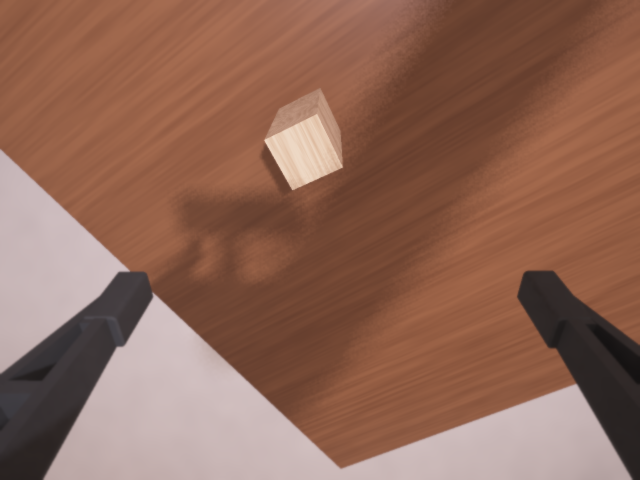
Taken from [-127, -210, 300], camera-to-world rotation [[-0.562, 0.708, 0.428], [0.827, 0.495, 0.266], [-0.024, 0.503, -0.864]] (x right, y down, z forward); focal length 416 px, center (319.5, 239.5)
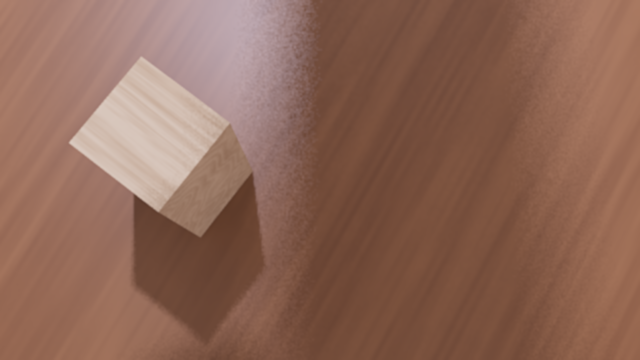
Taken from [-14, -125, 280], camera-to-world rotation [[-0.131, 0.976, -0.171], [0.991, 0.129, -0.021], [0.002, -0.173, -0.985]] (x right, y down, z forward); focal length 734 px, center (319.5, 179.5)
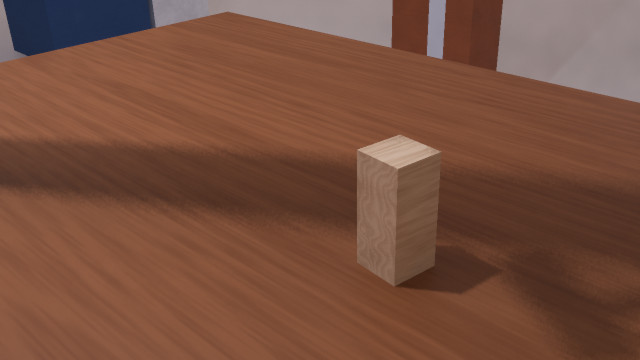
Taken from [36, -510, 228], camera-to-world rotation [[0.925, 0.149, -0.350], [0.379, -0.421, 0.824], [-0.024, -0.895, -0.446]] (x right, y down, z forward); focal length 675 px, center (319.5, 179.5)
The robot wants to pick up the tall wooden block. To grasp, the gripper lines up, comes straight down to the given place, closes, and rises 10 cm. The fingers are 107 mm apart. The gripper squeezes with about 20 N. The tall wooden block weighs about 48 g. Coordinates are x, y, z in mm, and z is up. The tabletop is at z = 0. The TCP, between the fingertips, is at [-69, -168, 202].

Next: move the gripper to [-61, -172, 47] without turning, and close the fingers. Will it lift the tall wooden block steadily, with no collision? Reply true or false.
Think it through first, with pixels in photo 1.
Open fingertips: [234, 142] and [407, 140]
Their height above the table: 47 mm
Way in: clear.
The fingers overlap it by 28 mm from their tips.
Width at the pads: 37 mm
Once gripped, the pads press on it about 15° from head-on.
Weight: about 48 g
Center of mass: [307, 134], 1 mm horizontally from the middle of where it's gripped
The pads can hold that.
Answer: true

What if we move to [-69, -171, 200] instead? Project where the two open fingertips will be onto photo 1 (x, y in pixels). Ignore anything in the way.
[143, 277] and [510, 276]

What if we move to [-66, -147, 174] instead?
[230, 272] and [525, 271]

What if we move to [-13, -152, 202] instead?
[132, 406] and [430, 409]
